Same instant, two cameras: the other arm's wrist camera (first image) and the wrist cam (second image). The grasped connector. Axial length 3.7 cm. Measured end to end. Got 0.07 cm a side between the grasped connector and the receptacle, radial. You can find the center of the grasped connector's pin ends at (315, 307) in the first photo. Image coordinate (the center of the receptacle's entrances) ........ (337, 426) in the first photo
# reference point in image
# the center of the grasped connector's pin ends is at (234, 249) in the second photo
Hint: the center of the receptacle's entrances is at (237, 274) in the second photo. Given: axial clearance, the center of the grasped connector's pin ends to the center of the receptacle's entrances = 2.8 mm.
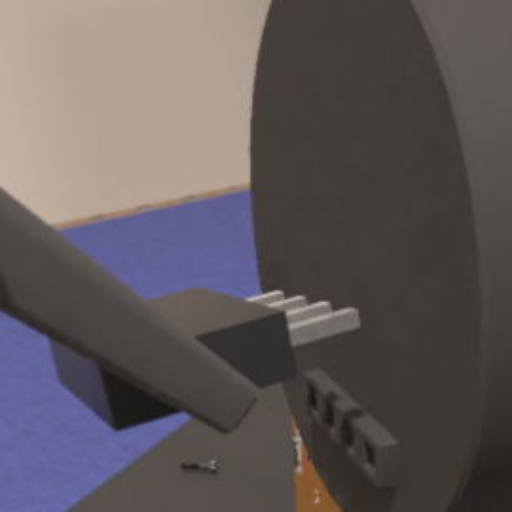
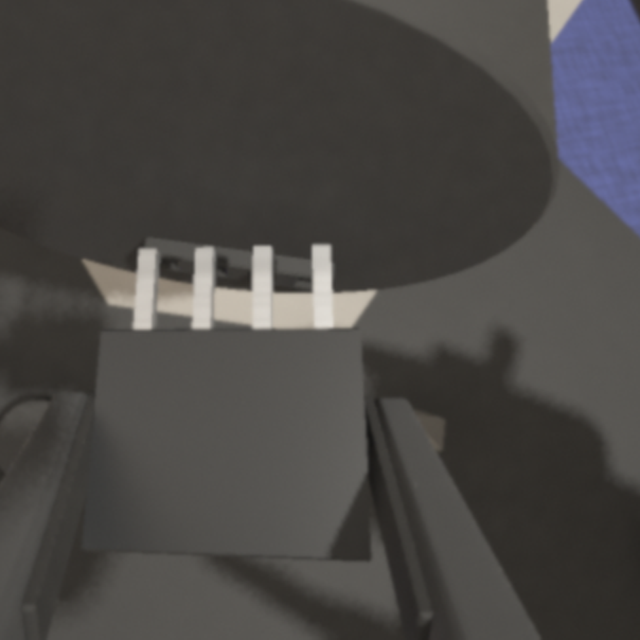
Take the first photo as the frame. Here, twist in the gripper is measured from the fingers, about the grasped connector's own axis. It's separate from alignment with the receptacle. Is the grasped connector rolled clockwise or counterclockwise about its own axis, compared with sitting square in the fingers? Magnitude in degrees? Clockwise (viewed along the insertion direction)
Counterclockwise, 8°
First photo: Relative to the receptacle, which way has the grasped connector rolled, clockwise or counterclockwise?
Counterclockwise
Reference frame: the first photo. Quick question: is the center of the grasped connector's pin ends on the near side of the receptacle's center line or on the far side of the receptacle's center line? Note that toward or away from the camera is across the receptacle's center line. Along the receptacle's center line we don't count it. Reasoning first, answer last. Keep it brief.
The first photo: leading end at (315, 307), receptacle at (337, 426)
The second photo: leading end at (234, 249), receptacle at (237, 274)
Let g be the gap along the axis, d the offset away from the first photo's camera, and s the offset downward in the first photo
s ≈ -18.4 mm
In the first photo it looks -0.1 mm out along the axis: 0.95 g + 0.32 d + 0.02 s = -0.1
In the second photo it looks -0.9 mm across the axis (right is positive): -0.91 d + 0.42 s = -0.9
Solving: g = 2.8 mm, d = -7.5 mm
Answer: Near side
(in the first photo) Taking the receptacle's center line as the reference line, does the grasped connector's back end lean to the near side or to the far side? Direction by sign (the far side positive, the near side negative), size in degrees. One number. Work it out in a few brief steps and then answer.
If it were straight, the grasped connector would be seen about 71° from end-on
It's seen about 66° from end-on
Its back end leans 71 - 66 = 5° to the near side, so its leading end points to the far side
Answer: -5
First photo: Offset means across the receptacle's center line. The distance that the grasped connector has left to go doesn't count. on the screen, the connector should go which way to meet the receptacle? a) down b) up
a
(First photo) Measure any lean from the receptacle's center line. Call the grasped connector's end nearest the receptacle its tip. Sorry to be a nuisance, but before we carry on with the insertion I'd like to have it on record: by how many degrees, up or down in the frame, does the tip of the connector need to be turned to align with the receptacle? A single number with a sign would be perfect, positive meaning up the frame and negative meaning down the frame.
-6°
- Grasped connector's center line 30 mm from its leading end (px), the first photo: (124, 361)
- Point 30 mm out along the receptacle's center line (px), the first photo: (151, 462)
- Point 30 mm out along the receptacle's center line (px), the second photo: (208, 466)
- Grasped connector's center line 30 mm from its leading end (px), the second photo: (229, 486)
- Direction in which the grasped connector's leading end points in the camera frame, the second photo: [0.02, -0.93, 0.37]
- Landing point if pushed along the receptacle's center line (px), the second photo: (237, 230)
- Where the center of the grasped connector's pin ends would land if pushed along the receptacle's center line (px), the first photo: (333, 304)
